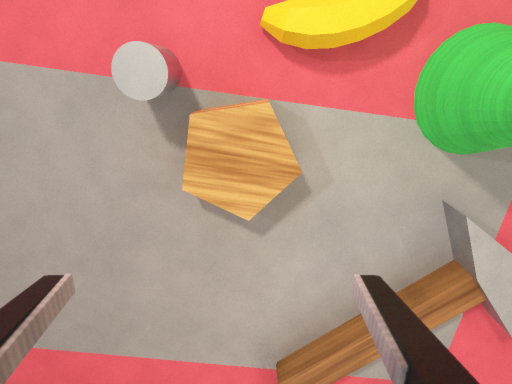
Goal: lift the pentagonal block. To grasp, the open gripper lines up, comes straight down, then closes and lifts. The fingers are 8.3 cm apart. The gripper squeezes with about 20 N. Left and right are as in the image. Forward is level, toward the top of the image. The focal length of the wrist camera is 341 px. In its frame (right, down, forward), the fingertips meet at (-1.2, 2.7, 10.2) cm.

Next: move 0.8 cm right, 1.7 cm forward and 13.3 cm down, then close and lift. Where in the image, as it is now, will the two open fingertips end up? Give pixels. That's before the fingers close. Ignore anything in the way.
(181, 137) and (309, 139)

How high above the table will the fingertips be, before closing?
1.5 cm

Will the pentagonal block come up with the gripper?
Yes.

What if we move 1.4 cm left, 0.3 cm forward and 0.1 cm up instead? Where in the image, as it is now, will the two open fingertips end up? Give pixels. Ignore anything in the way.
(21, 275) and (306, 275)

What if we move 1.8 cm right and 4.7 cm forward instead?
(112, 121) and (440, 125)
